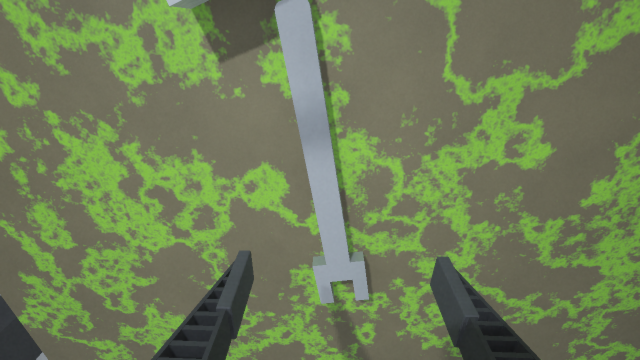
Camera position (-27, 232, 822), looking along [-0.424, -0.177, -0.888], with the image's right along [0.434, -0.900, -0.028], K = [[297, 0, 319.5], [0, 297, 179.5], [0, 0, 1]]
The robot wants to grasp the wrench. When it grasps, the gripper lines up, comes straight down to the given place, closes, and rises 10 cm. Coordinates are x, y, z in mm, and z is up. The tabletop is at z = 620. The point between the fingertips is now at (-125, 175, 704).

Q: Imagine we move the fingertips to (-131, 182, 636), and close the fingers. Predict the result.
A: The fingers miss it, and close on air.

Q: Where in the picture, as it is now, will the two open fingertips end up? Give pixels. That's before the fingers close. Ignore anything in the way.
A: (262, 201) and (391, 205)
